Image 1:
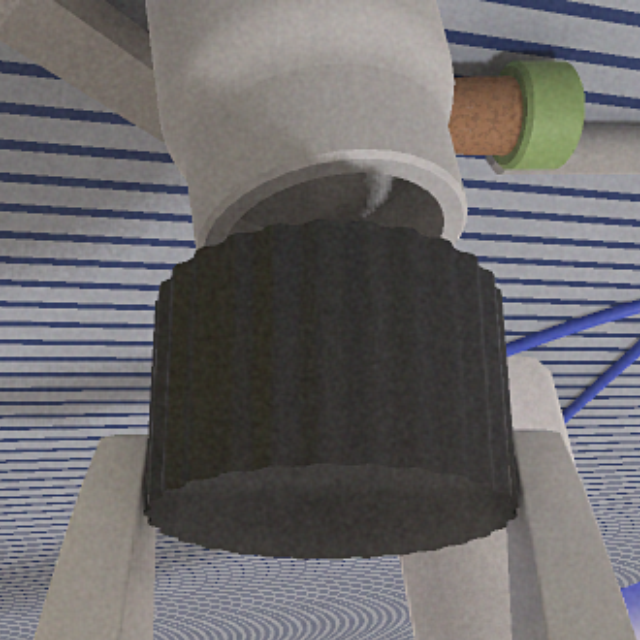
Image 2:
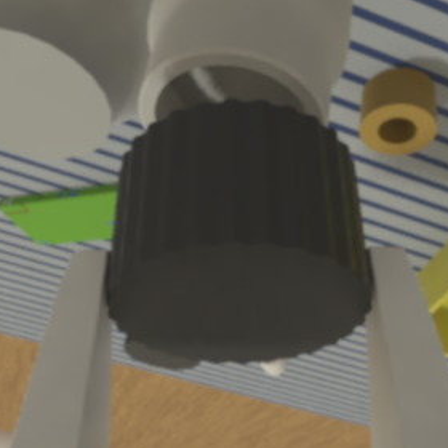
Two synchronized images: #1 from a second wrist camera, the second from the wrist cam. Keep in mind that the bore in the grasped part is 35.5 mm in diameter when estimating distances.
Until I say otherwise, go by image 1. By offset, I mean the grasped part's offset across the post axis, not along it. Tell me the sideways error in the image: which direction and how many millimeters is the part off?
Left, 2.3 mm
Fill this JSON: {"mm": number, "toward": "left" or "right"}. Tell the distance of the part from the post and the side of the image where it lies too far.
{"mm": 2.3, "toward": "left"}
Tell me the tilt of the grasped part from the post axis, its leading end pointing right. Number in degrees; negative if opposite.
9
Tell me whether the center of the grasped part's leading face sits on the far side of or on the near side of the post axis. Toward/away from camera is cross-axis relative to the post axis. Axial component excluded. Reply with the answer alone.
Near side
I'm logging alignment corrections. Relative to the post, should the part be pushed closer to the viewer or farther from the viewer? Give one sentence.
It should be pushed farther from the viewer.
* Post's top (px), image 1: (333, 245)
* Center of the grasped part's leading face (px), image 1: (328, 316)
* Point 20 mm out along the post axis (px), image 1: (360, 387)
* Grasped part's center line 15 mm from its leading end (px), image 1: (329, 433)
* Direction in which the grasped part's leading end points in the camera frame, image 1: [0.00, -0.95, 0.31]
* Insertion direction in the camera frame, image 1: [-0.15, -0.93, 0.33]
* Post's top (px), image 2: (231, 125)
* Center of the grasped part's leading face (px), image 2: (236, 184)
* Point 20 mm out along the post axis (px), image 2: (214, 216)
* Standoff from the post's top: 11.2 mm
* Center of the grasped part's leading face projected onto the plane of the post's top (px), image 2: (245, 135)
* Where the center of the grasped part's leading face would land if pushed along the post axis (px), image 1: (313, 237)
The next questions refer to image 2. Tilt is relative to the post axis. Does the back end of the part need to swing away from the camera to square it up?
Yes
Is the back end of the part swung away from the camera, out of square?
No
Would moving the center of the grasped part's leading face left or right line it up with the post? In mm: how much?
2.8 mm left
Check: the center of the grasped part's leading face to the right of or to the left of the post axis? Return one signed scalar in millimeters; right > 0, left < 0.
2.8
